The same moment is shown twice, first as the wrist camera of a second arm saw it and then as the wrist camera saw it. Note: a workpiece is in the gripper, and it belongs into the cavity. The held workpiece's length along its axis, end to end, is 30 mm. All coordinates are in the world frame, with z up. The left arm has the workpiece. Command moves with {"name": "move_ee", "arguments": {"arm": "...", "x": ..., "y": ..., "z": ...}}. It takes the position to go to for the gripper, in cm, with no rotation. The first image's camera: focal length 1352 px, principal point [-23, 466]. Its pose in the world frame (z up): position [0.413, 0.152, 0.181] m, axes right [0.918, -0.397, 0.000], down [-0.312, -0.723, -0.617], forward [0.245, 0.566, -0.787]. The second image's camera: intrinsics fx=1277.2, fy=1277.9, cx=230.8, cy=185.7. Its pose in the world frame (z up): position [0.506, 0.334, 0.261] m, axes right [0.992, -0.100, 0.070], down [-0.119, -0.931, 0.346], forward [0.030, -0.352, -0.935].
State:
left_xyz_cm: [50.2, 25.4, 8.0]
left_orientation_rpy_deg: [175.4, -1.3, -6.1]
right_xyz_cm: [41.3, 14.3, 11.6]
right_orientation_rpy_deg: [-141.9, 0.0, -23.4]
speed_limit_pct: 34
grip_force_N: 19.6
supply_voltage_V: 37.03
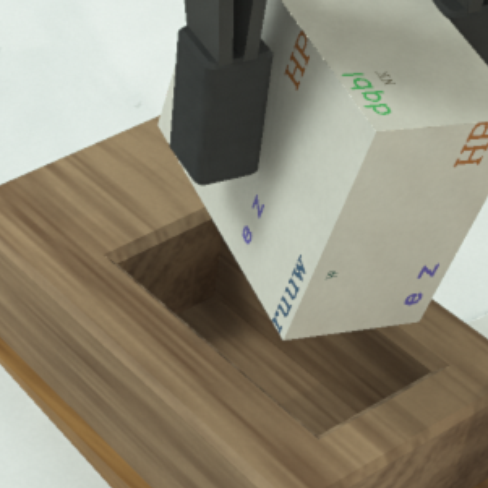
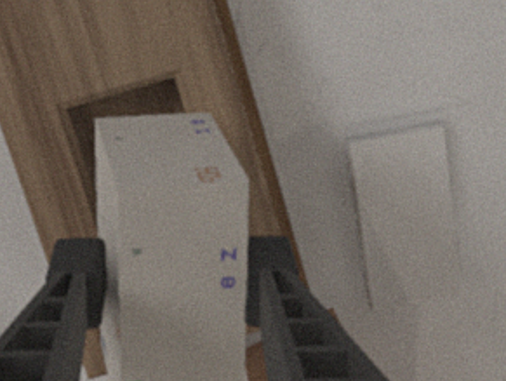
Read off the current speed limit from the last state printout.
34%
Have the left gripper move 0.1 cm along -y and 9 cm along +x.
{"name": "move_ee", "arguments": {"arm": "left", "x": 59.2, "y": 25.3, "z": 8.0}}
